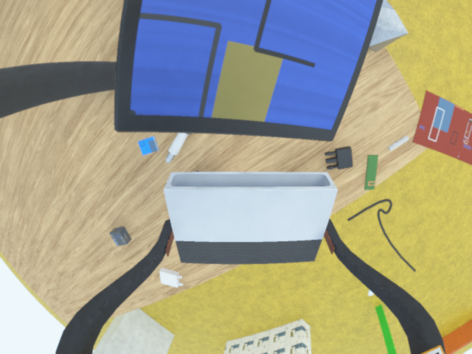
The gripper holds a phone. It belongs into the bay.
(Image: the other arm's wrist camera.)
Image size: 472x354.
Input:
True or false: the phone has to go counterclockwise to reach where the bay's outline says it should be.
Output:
False.

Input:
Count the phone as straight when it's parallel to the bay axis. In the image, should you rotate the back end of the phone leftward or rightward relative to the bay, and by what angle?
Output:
Leftward, 13.0°

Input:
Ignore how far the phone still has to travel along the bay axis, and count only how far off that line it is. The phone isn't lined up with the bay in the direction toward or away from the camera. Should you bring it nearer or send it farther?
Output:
Farther

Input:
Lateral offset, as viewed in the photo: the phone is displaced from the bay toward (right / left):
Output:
Left
